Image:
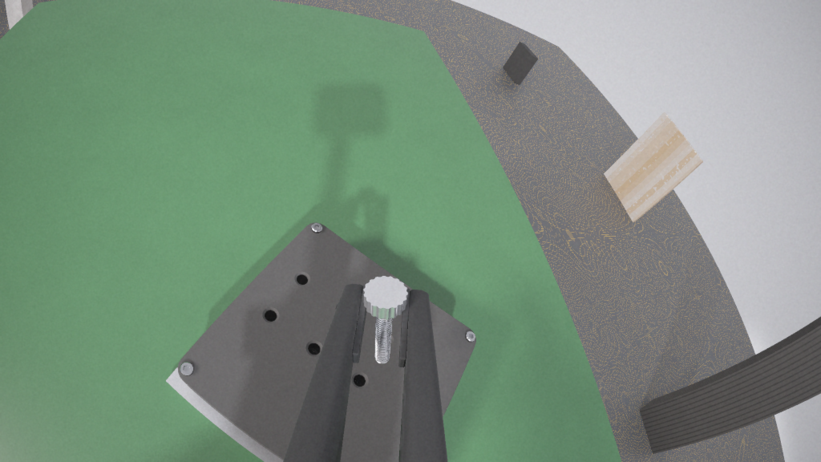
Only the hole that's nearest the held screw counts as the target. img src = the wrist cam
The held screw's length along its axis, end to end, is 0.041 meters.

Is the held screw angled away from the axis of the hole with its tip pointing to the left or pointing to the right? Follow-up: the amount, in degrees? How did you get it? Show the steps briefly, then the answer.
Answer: Tip at (382, 358)
30 mm back along its center line: (384, 313)
If it were straight, that would be at (410, 335)
The difference has a component of 24.2 px to the left
At about 2.78 px/mm, that's 24.2 / 2.78 = 8.7 mm
Its back end leans asin(8.7 / 30) = 17° that way, so its tip points to the right
Final answer: right, 17 degrees
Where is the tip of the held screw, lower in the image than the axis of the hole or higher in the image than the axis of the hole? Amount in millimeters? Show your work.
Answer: Tip at (382, 358), hole at (360, 380)
Gap along the axis ≈ 32.5 mm
Pushed straight in, it lands at (361, 374)
Its miss has a component of 5.6 px toward the top of the picture
Scale that way ≈ 1.95 px/mm
Offset = 5.6 / 1.95 = 2.9 mm
Final answer: higher, 2.9 mm
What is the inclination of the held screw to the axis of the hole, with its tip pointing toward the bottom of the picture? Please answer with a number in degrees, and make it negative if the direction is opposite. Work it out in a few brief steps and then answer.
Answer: Tip at (382, 358)
30 mm back along its center line: (384, 313)
If it were straight, that would be at (410, 335)
The difference has a component of 20.6 px toward the top of the picture
At about 2.69 px/mm, that's 20.6 / 2.69 = 7.7 mm
Its back end leans asin(7.7 / 30) = 15° that way, so its tip points toward the bottom of the picture
Final answer: 15
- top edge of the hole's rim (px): (360, 374)
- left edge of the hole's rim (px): (353, 379)
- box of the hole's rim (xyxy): [353, 374, 366, 386]
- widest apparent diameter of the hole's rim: 13 px
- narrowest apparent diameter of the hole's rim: 12 px
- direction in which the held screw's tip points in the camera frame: [-0.09, 0.78, 0.62]
